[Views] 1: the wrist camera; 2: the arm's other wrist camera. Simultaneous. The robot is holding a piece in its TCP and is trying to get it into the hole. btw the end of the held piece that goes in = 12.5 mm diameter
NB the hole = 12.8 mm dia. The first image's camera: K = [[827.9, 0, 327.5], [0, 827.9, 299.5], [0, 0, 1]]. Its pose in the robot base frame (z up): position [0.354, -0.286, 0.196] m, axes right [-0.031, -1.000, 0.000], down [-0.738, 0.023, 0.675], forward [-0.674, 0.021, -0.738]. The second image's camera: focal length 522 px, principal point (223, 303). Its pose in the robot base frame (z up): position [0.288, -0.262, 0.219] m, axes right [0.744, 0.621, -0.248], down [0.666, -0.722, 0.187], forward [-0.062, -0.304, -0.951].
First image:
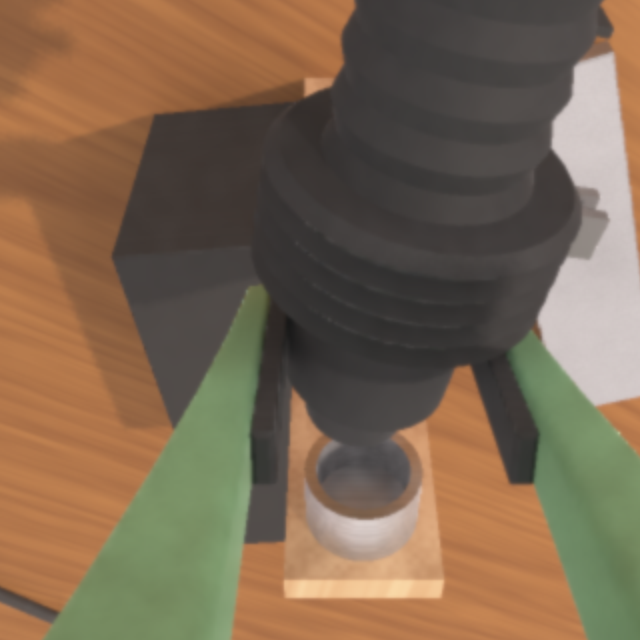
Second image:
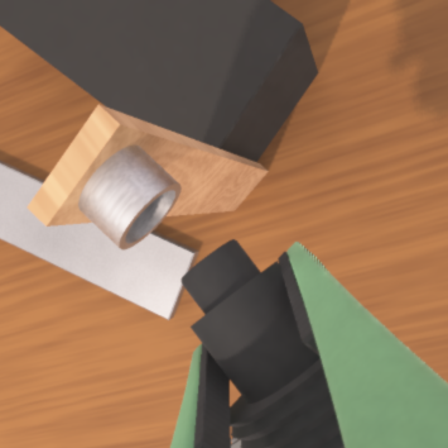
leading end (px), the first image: (353, 407)
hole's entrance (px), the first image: (363, 468)
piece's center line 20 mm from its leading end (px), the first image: (388, 289)
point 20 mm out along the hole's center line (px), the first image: (368, 366)
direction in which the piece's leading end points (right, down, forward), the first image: [-0.17, 0.72, 0.67]
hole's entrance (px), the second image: (150, 217)
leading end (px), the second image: (207, 259)
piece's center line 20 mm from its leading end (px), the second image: (275, 349)
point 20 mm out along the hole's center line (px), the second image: (230, 293)
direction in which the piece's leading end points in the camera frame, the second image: [-0.60, -0.80, 0.01]
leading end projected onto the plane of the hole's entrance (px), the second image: (155, 210)
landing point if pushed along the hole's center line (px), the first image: (351, 470)
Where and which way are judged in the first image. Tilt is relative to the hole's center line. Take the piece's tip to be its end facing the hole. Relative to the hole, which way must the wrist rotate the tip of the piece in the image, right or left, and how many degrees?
Right, 10 degrees
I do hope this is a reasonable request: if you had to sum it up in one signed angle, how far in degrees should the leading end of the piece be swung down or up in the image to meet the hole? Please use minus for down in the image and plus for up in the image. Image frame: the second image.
-9°
